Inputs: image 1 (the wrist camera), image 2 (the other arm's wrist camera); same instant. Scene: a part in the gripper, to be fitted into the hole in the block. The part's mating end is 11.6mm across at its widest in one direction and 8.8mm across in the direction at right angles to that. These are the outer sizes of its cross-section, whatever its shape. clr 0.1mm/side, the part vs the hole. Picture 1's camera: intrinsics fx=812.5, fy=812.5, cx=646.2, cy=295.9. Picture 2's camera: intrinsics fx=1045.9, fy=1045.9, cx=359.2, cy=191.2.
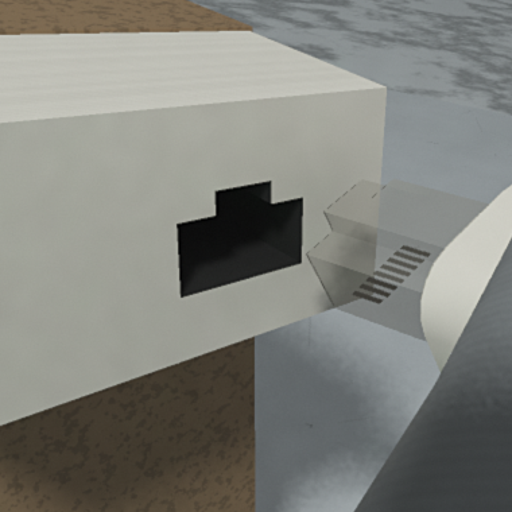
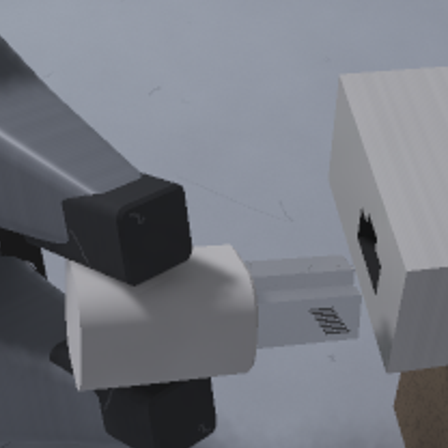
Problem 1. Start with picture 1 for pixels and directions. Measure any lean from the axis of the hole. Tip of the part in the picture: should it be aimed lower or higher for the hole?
higher

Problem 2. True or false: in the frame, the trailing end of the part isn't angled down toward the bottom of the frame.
True

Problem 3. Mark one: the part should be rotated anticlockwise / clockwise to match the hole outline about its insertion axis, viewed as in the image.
clockwise

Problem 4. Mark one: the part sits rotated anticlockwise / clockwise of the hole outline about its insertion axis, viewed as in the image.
anticlockwise

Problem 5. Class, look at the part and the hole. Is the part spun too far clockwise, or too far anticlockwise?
anticlockwise

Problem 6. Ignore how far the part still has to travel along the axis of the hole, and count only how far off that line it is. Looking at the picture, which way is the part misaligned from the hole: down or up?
Up

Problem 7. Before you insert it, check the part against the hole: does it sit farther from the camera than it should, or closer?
Farther

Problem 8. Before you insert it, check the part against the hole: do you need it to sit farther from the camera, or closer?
Closer

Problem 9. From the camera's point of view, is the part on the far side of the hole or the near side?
The far side
